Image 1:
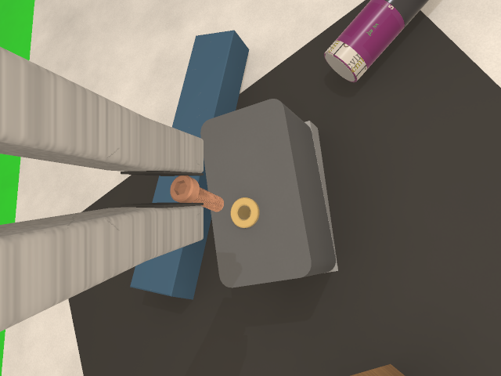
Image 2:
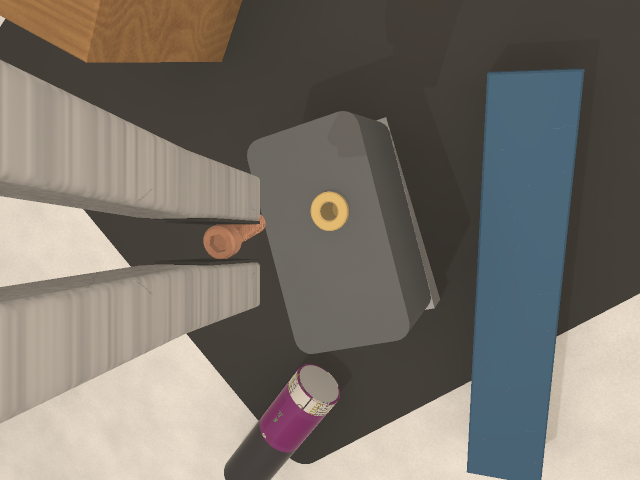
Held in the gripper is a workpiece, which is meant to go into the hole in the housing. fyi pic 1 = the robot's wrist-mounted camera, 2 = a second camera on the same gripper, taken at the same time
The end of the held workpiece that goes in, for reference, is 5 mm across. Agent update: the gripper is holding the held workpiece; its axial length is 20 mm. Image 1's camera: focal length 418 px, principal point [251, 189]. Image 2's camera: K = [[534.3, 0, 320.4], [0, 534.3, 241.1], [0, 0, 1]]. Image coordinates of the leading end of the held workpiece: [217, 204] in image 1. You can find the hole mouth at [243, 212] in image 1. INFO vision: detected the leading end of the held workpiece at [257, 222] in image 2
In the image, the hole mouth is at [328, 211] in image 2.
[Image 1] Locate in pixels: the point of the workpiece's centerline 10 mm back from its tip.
[200, 196]
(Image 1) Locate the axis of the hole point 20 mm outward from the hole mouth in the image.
[218, 208]
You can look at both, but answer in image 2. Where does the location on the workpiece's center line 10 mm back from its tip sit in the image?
[238, 232]
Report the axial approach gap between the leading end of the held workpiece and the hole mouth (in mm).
33.0 mm
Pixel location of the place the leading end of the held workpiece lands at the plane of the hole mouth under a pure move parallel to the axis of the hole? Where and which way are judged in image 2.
[307, 212]
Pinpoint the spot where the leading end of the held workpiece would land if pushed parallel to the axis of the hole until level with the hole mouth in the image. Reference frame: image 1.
[259, 212]
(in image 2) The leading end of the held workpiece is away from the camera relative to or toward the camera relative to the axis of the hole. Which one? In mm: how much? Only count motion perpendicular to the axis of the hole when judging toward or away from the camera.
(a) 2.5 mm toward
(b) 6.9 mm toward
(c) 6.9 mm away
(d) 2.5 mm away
c
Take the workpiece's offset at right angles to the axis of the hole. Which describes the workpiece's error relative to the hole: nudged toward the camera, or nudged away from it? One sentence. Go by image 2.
It's nudged away from the camera.
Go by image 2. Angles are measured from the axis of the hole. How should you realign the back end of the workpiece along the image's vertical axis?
Tilt it up
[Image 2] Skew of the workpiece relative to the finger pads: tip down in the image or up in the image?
Up
